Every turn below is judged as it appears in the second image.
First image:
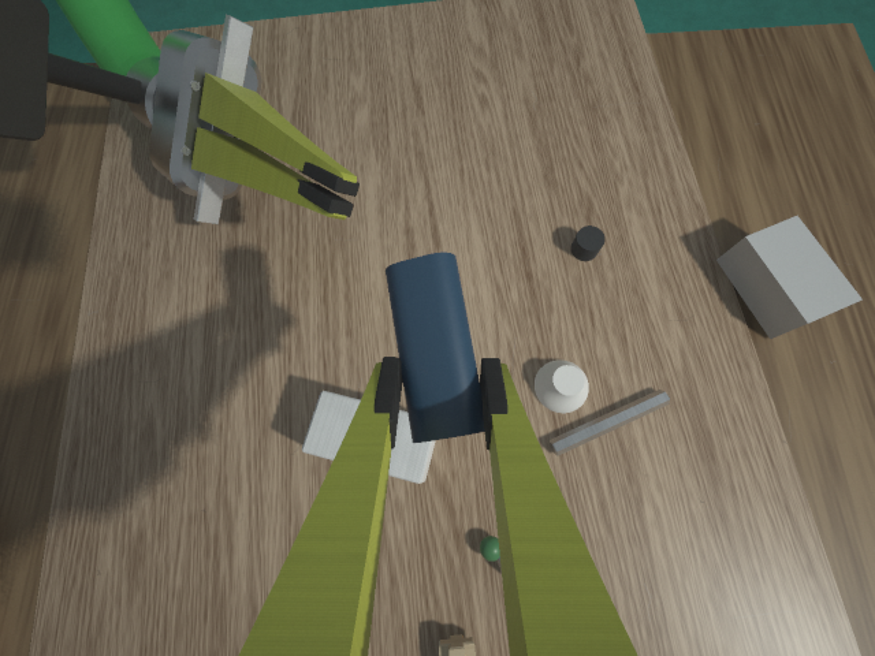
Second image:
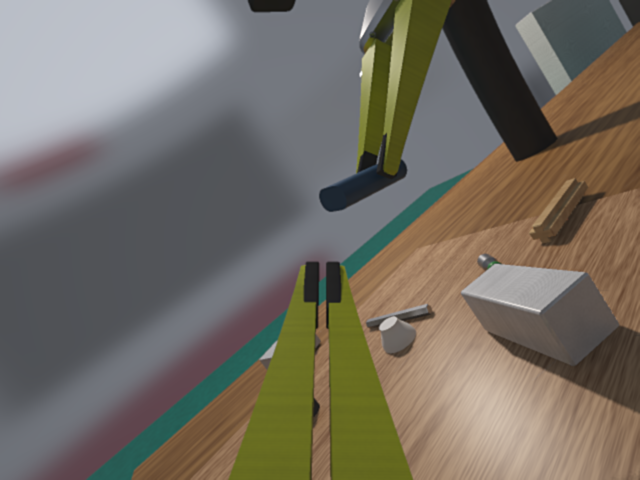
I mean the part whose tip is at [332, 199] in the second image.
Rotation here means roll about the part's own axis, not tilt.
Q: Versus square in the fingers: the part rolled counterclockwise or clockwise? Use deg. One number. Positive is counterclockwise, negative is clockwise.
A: -14
